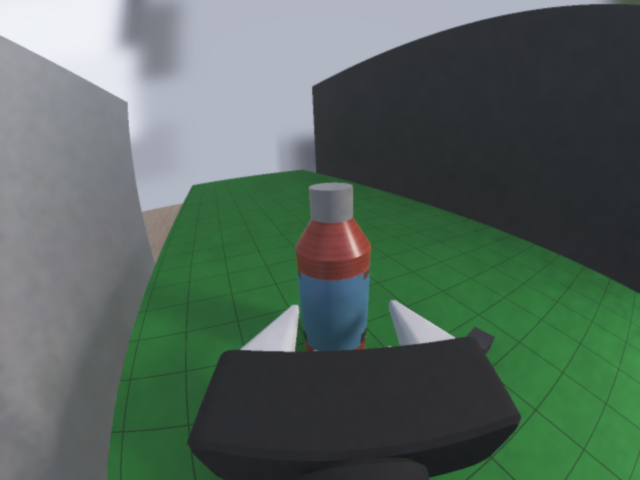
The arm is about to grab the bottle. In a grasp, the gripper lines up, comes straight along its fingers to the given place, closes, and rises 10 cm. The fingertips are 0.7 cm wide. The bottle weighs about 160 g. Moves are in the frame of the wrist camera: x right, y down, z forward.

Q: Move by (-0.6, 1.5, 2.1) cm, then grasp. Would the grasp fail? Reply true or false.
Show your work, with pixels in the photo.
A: Open fingertips: (292, 320) and (373, 317)
Their height above the table: 3.5 cm
Way in: clear.
The fingers overlap it by 1.7 cm from their tips.
Width at the pads: 4.8 cm
Once gripped, the pads press on it about 20° from head-on.
Weight: about 160 g
Center of mass: (334, 290)
The pads can hold that.
Answer: false

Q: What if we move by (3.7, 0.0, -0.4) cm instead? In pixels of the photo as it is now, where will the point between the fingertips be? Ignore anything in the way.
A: (398, 307)

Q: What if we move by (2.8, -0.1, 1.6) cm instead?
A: (379, 299)

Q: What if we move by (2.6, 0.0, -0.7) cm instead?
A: (384, 308)

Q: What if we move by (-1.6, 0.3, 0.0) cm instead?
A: (320, 312)

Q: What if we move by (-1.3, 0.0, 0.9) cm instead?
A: (324, 304)

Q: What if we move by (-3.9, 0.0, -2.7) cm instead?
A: (281, 318)

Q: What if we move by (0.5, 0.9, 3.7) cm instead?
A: (346, 306)
